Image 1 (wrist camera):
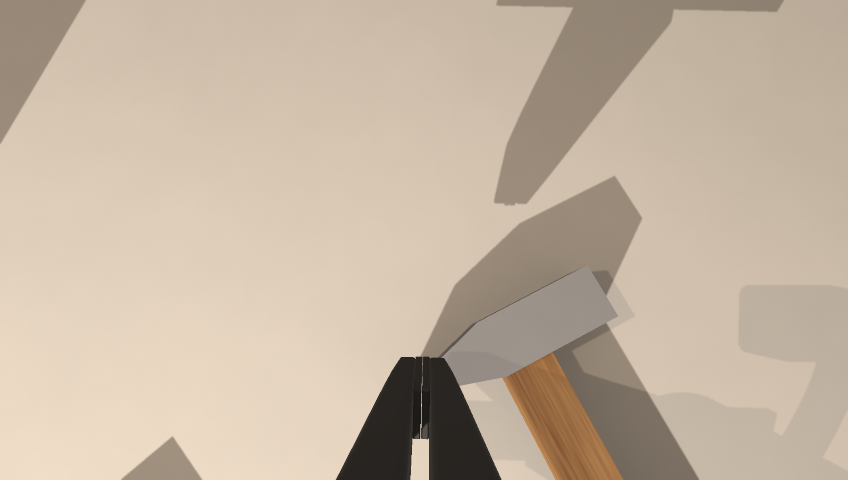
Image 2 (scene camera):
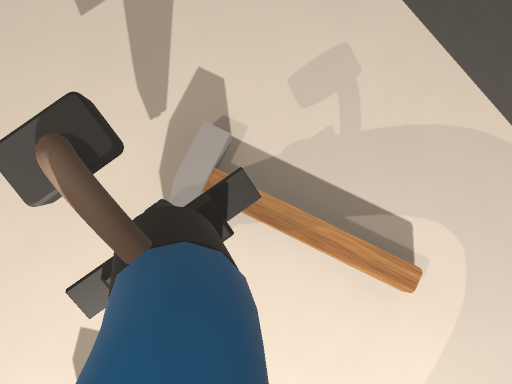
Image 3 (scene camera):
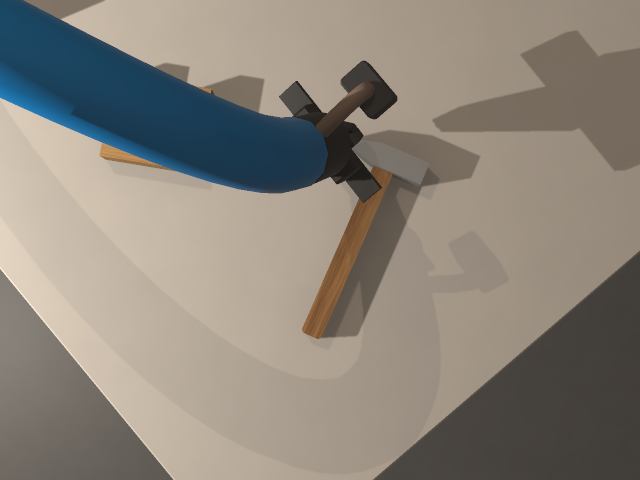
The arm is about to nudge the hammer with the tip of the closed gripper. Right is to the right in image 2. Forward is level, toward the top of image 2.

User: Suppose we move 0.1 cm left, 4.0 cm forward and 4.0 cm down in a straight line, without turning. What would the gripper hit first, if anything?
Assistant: The hammer
